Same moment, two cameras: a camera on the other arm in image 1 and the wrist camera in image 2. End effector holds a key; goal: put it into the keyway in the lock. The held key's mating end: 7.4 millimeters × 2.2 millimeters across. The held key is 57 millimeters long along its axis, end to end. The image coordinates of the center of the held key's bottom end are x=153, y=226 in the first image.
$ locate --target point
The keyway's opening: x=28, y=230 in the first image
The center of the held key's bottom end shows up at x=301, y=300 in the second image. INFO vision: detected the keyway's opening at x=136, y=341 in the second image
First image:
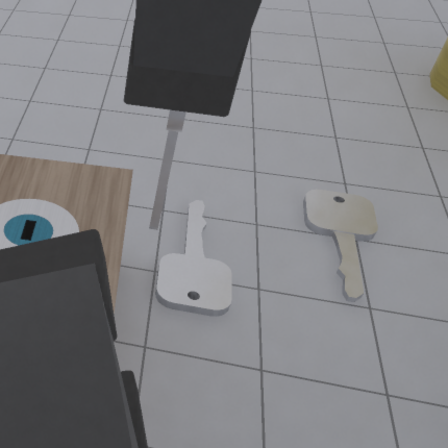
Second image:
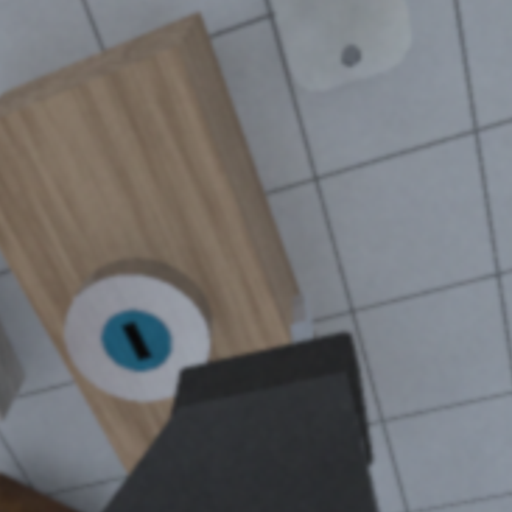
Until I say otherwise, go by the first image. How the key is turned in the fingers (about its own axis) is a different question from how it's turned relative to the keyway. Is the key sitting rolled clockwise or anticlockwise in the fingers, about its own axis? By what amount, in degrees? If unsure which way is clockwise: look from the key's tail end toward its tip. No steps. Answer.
0°
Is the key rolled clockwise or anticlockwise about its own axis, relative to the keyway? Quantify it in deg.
clockwise, 4°
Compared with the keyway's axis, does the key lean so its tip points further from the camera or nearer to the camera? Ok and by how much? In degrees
0°
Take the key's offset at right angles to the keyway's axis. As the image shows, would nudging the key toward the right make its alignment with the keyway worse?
Yes
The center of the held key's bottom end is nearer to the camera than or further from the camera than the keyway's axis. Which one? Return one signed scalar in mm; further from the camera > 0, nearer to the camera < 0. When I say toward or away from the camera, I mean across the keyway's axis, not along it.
-0.4
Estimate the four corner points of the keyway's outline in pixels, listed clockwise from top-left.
x=26, y=219, x=36, y=221, x=30, y=240, x=20, y=239
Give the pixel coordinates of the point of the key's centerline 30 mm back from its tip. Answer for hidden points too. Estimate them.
x=174, y=124
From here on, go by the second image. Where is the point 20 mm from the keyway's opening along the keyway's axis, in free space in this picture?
x=116, y=403
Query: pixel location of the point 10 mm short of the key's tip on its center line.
x=302, y=330
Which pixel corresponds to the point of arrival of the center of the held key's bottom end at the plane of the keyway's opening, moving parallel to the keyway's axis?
x=300, y=284
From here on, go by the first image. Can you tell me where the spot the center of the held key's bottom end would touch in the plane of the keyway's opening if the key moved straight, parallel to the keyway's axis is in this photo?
x=150, y=243
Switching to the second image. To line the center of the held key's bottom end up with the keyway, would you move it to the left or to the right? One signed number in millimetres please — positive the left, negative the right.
27.4
